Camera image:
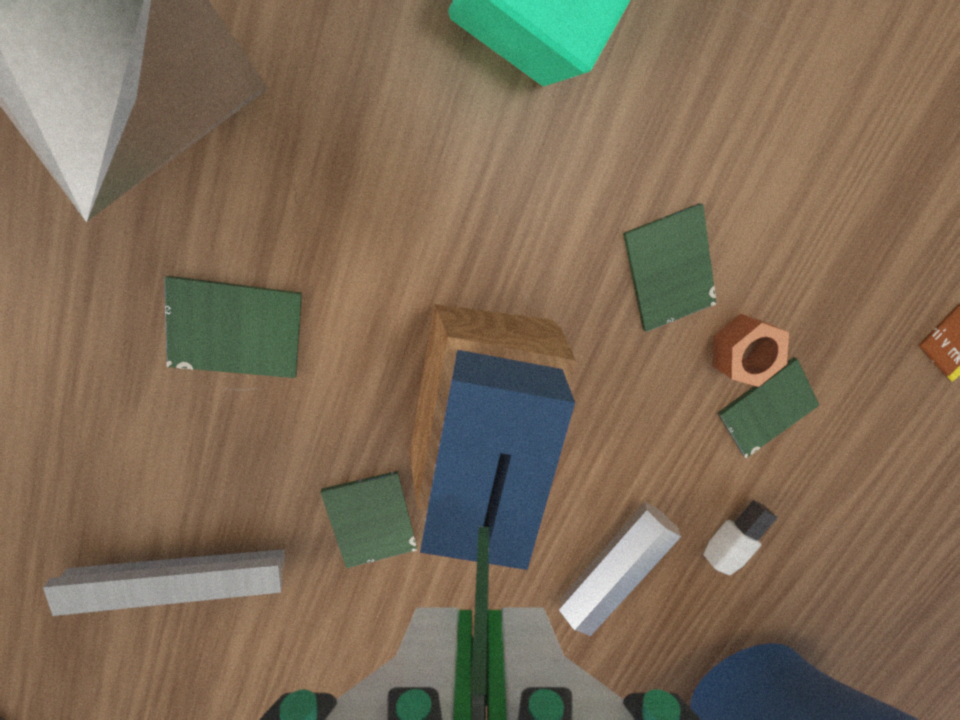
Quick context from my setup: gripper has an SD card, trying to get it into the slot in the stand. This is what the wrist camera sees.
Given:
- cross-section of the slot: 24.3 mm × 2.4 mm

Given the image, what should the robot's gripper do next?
Swing the SD card's tail end 6° closer to the camera, pivoting on its leading end. Roll it 11° clockwise, as seen from its tail end. Move the SD card 0.24 cm right and 0.88 cm closer to the camera. Then push it straight in.
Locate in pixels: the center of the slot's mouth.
[494, 501]
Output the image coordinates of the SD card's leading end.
[483, 569]
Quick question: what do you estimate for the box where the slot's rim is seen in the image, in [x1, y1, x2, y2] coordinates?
[478, 452, 511, 545]
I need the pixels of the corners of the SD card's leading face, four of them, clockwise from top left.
[478, 525], [489, 526], [488, 609], [478, 609]
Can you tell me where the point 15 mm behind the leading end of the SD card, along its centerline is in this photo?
[481, 637]
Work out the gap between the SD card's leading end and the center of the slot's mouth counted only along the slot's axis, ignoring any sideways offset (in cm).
1.10
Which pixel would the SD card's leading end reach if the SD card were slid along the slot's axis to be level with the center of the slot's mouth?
[484, 533]
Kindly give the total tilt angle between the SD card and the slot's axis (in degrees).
6
